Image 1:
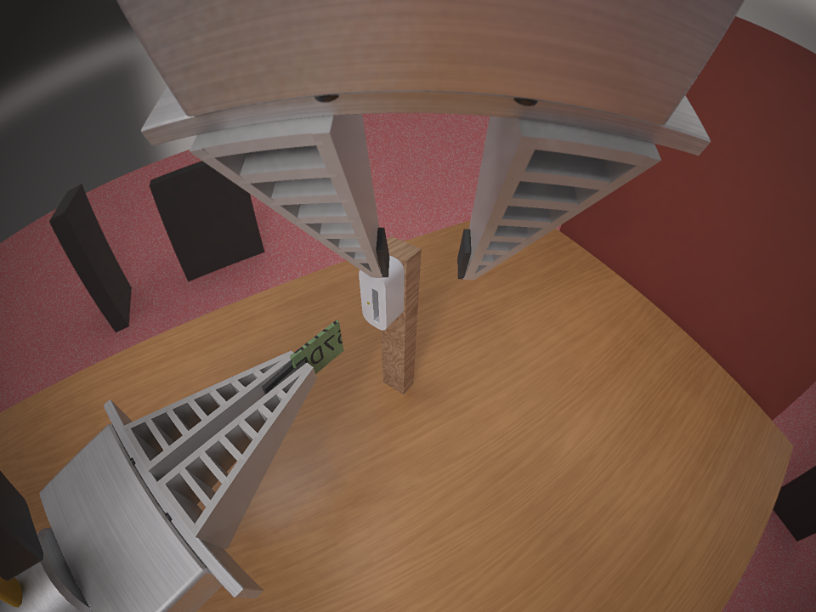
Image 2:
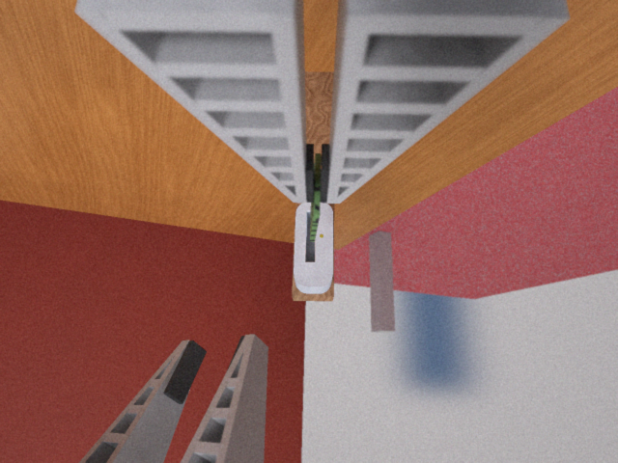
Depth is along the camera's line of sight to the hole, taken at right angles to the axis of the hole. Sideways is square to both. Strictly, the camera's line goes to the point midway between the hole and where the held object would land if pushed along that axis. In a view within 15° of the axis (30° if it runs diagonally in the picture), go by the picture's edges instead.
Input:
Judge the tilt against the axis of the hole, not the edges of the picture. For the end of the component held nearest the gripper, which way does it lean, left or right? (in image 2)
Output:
right

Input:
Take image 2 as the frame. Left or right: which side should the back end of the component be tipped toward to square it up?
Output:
Left

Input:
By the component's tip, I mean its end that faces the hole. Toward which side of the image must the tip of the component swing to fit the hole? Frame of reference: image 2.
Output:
Right

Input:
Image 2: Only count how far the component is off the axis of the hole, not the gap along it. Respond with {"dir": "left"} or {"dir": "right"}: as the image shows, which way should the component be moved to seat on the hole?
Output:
{"dir": "left"}

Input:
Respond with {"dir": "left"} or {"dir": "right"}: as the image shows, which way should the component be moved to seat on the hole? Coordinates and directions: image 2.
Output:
{"dir": "left"}

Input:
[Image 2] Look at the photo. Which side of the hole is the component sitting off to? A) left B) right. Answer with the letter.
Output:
B
